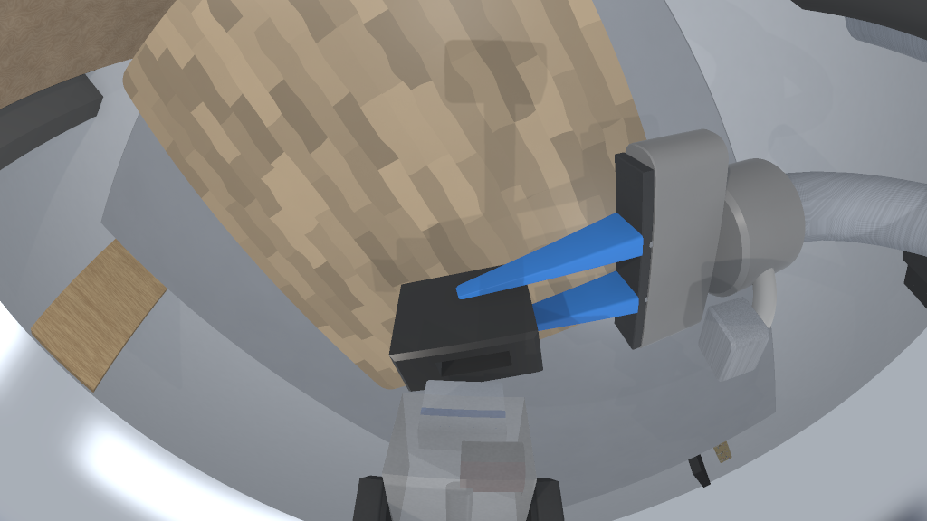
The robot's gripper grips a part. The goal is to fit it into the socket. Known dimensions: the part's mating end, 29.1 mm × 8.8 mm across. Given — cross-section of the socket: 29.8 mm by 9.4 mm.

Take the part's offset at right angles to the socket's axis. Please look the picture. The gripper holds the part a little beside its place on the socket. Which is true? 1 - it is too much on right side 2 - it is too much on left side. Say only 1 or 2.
2
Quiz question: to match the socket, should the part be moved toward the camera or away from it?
Toward it
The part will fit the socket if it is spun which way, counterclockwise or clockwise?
counterclockwise
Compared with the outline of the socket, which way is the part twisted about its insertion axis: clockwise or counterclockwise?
It's twisted clockwise.
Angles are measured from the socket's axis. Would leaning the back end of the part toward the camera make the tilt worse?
Yes
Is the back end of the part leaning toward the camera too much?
Yes
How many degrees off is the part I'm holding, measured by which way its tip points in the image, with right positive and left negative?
2°
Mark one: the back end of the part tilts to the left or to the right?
left
